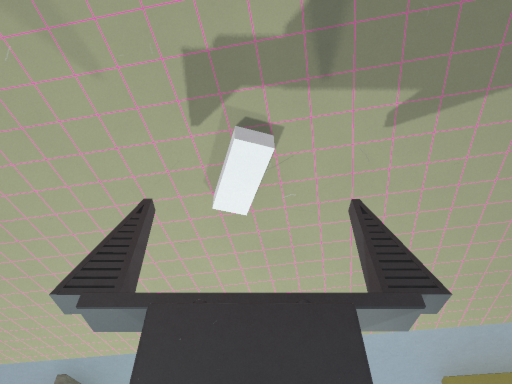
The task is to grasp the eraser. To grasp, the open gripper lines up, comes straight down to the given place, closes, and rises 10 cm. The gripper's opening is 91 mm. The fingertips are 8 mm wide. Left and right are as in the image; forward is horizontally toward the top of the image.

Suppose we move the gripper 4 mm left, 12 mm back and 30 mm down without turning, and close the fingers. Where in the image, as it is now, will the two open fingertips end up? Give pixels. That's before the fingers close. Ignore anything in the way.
(162, 180) and (327, 180)

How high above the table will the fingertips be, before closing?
11 mm

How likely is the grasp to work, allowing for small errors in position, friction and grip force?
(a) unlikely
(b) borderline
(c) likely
b

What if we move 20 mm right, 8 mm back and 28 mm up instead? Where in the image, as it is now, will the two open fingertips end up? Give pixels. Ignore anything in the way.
(192, 265) and (408, 266)

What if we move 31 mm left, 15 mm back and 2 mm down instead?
(97, 222) and (280, 223)

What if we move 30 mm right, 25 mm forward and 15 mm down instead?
(216, 141) and (421, 141)
